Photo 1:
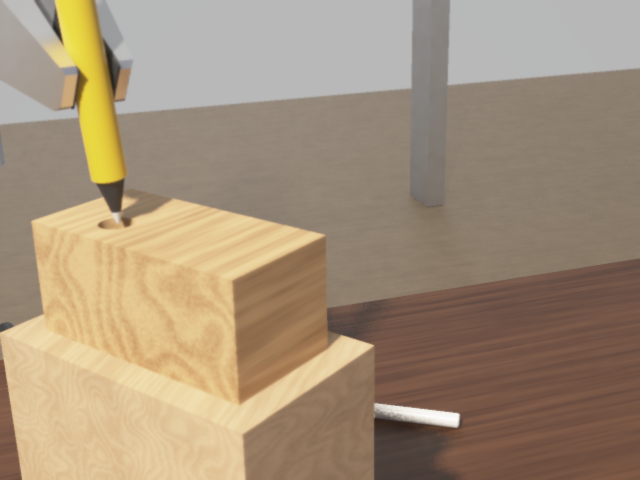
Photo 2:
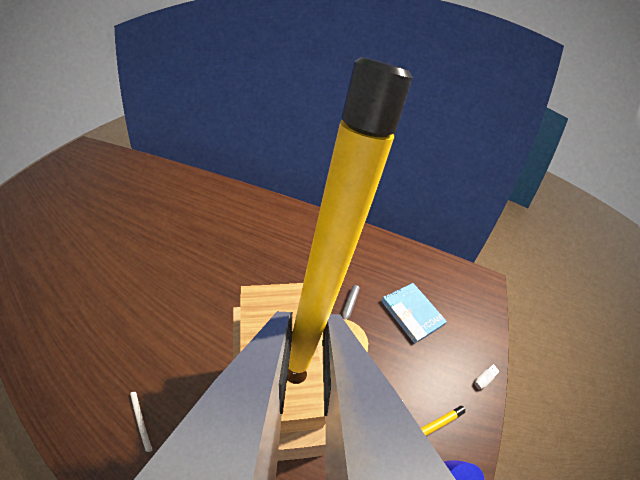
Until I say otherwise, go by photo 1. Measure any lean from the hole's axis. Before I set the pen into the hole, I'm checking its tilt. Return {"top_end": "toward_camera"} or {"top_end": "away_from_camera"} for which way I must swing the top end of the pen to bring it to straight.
{"top_end": "away_from_camera"}
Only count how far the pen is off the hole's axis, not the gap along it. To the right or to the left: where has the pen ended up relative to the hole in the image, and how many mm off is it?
To the right, 1 mm
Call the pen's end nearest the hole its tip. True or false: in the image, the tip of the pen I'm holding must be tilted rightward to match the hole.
False
